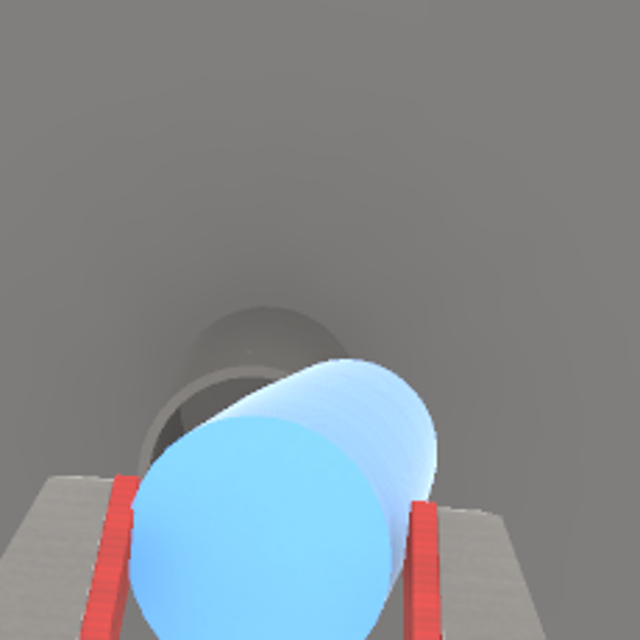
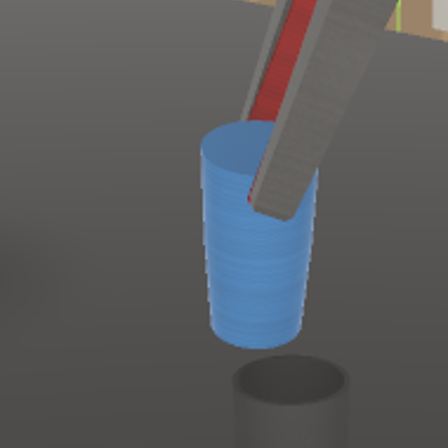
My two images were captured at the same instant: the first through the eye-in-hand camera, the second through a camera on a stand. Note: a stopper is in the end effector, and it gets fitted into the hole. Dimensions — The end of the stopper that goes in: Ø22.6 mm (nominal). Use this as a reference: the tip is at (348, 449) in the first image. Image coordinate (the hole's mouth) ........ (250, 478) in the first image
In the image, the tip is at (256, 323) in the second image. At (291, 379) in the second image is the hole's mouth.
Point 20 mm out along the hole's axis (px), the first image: (241, 523)
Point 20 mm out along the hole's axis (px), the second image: (290, 293)
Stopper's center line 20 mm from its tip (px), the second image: (258, 244)
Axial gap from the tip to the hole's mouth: 9.0 mm
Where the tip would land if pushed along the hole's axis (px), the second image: (256, 361)
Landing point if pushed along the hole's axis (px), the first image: (348, 431)

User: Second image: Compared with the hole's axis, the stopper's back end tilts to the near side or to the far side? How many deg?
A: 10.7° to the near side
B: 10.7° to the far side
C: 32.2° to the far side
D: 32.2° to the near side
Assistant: A

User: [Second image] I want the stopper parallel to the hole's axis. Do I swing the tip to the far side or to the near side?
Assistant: Near side

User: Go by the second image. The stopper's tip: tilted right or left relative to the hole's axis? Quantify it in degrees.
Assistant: 2.1° left

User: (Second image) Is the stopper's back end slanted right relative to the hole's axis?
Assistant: Yes

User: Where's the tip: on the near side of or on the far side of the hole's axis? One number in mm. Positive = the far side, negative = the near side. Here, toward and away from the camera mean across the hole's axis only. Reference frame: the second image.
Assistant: 9.8

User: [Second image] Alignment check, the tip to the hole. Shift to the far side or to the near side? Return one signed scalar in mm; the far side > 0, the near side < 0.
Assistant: -9.8

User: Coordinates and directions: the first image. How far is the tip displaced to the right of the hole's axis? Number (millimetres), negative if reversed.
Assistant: 11.1

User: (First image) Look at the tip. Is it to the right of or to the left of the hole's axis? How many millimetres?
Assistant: 11.1 mm right
